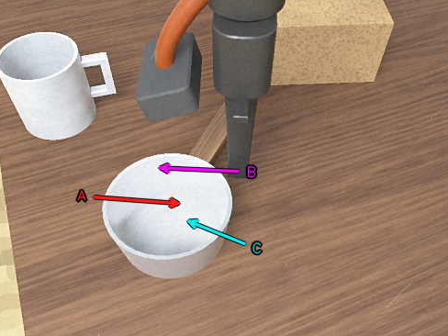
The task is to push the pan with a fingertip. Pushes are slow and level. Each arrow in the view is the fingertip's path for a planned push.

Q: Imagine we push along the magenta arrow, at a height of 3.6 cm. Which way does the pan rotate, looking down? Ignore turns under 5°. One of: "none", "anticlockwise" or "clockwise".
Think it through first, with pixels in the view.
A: The push goes from (238, 171) to (160, 167).
In the view, it goes mostly left.
The center of mass is at (175, 213). Projected to the push's height, it's at (173, 203).
The push's line passes above the center of mass.
Pushing left, above the center of mass, turns it counterclockwise.
Answer: anticlockwise
